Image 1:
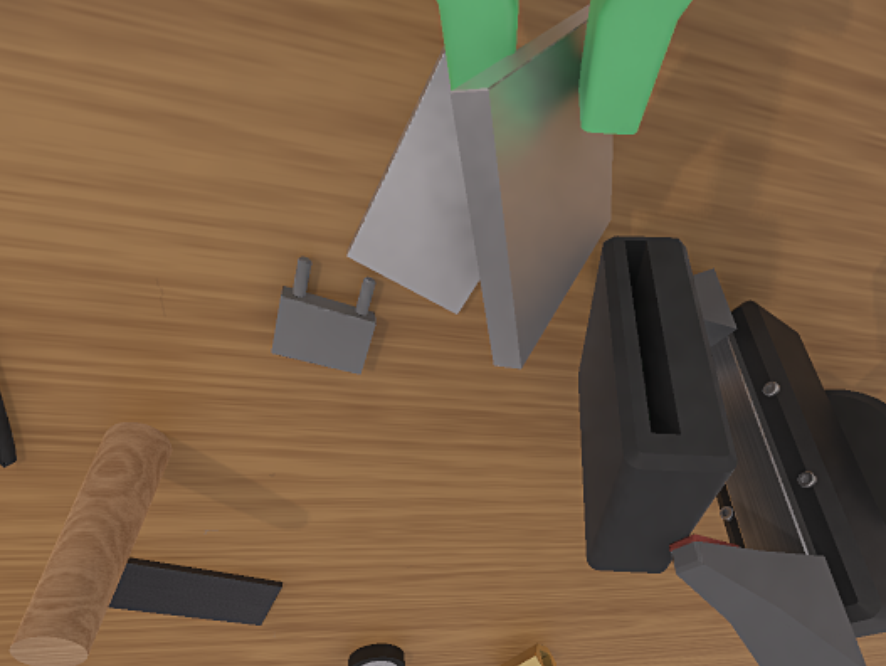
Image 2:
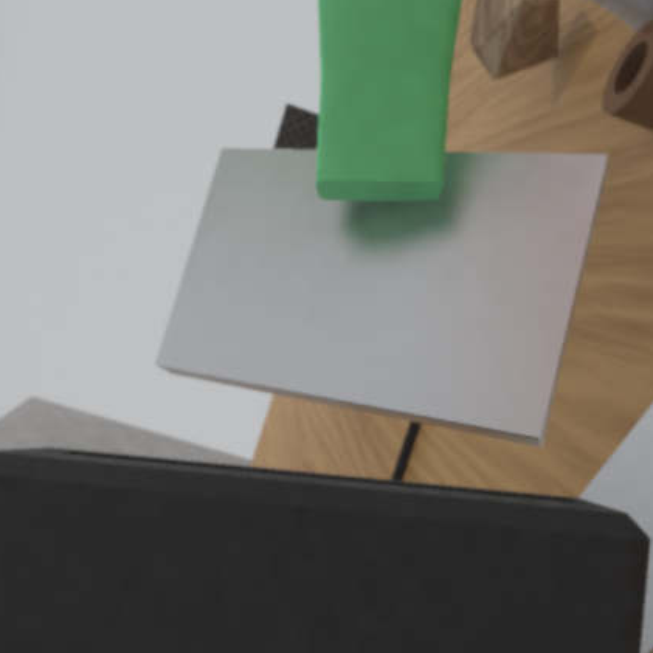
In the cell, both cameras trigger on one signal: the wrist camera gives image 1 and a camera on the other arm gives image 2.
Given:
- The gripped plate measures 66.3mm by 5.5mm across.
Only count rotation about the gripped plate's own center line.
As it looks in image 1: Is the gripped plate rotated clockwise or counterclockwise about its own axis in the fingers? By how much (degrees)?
Clockwise, 20°
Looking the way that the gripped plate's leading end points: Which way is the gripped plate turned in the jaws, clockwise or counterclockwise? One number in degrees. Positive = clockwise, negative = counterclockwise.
20
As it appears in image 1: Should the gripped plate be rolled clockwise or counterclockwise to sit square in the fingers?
Counterclockwise
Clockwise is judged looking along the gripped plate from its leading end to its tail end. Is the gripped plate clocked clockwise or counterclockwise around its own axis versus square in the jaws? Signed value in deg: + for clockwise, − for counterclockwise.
-20
